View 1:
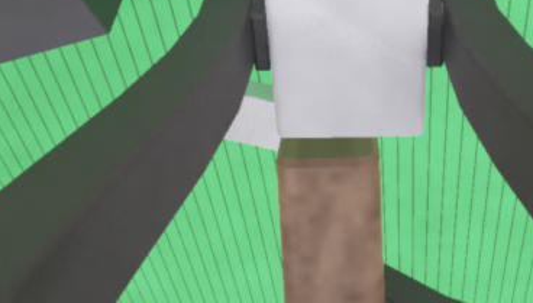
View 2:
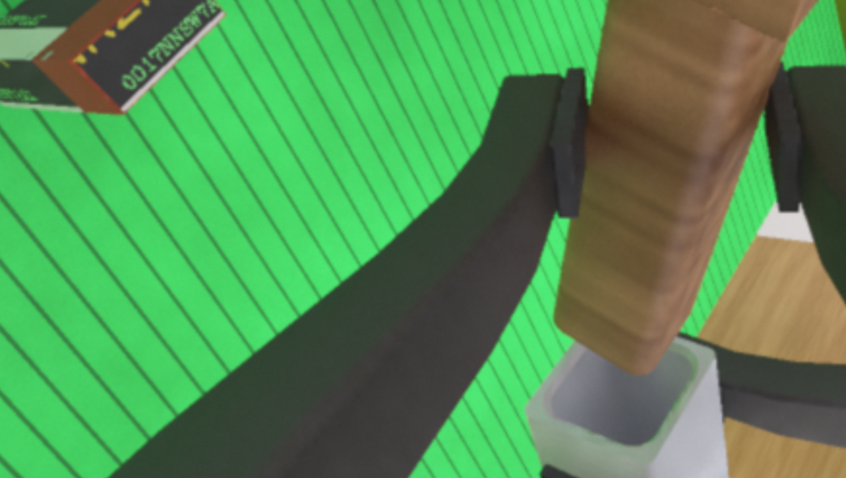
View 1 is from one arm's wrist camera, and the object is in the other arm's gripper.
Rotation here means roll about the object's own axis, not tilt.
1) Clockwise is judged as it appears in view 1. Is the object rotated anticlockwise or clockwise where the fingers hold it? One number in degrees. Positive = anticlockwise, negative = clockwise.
29.4

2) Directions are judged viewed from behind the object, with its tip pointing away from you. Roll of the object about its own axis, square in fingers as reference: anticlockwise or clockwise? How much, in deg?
Clockwise, 29.4 degrees

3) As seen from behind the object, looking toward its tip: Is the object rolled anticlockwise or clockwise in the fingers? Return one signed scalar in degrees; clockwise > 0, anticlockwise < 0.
29.4

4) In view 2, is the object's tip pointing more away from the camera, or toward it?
Away
